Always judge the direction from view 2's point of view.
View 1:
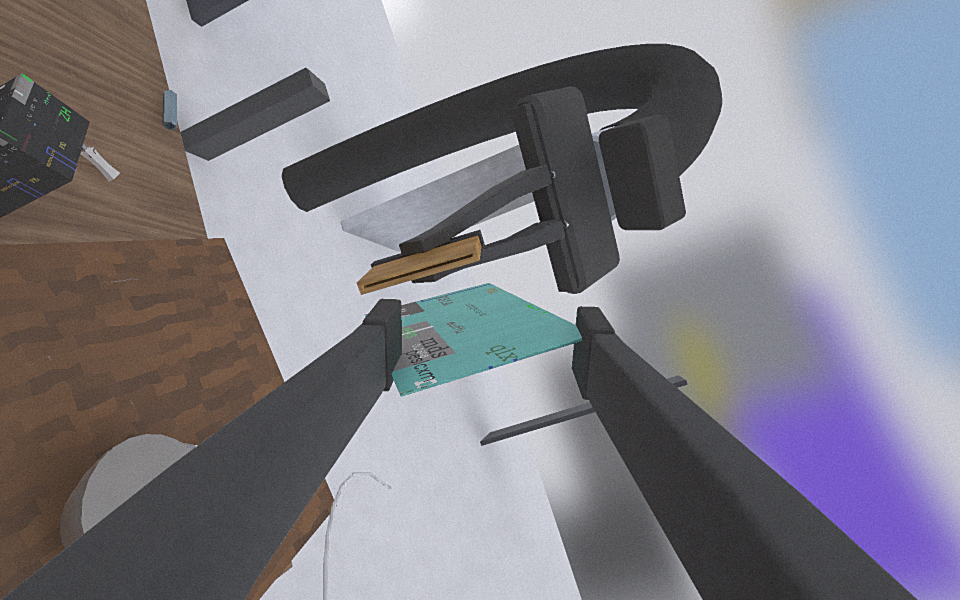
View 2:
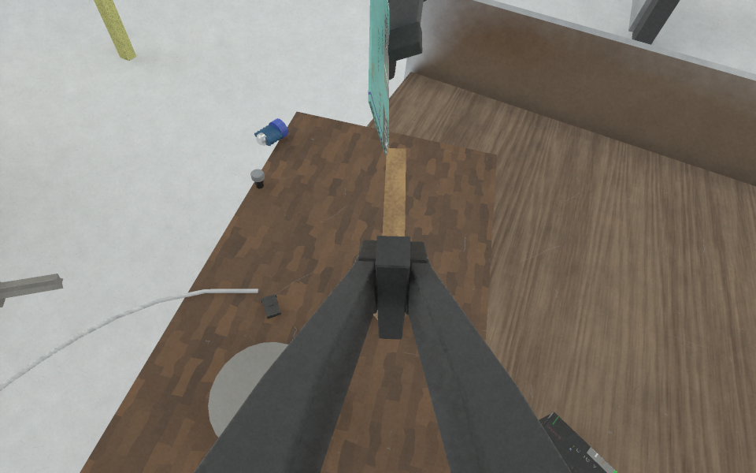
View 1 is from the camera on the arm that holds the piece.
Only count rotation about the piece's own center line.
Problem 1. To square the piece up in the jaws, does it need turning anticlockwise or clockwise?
anticlockwise
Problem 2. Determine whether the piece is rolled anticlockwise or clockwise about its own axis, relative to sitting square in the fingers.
clockwise
